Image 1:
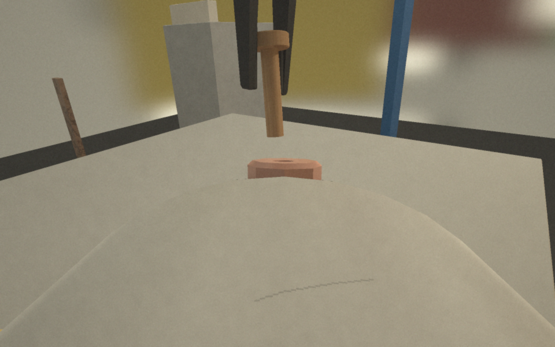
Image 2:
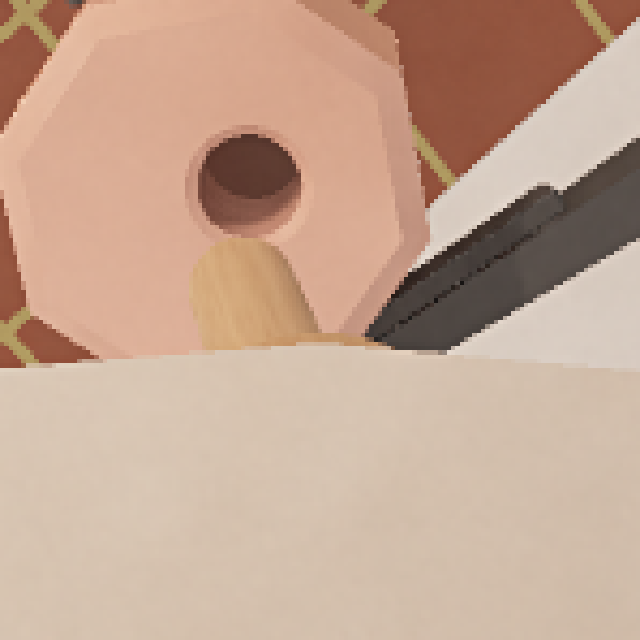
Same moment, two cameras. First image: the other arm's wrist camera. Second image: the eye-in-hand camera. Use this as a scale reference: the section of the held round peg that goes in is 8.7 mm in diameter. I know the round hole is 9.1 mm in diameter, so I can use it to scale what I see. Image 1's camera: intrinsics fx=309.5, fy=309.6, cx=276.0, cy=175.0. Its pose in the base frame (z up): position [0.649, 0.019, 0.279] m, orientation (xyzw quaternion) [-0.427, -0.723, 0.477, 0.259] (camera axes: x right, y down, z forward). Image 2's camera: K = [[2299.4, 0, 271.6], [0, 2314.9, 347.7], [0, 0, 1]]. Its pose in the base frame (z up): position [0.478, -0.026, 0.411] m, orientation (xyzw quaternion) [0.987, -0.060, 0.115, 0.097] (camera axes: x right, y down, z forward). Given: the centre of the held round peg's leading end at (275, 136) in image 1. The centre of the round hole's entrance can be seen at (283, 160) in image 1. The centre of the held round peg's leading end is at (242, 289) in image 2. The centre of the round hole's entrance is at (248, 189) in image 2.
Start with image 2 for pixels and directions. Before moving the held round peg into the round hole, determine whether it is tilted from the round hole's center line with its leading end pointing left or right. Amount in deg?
Left, 8 deg
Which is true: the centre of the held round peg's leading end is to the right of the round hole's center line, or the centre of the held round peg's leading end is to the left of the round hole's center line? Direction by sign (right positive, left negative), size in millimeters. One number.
0
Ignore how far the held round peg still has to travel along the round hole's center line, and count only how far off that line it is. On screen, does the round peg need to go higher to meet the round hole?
Yes
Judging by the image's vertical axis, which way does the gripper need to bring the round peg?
Up
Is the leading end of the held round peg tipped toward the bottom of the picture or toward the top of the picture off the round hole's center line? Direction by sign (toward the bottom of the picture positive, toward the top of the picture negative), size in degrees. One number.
0
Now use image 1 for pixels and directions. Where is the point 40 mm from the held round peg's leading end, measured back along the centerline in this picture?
(269, 53)
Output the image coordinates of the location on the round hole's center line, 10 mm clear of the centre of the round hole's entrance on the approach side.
(283, 141)
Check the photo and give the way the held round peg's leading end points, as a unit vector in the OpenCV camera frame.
[0.07, 0.97, 0.25]
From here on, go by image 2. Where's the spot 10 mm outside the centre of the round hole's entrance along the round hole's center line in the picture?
(245, 219)
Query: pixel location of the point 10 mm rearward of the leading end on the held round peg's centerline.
(256, 326)
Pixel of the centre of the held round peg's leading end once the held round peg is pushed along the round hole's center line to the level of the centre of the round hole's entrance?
(247, 247)
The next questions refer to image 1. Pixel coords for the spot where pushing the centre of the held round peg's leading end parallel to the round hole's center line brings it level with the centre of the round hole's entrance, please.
(275, 160)
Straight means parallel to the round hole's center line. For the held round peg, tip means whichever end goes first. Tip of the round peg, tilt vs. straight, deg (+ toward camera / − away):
-7°
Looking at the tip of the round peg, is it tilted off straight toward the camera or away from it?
Away
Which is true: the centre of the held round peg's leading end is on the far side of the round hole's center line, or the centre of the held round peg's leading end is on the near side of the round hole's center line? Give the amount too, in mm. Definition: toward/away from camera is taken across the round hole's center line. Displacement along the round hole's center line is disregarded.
Far side, 3 mm
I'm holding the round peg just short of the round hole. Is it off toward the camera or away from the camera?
It's off away from the camera.
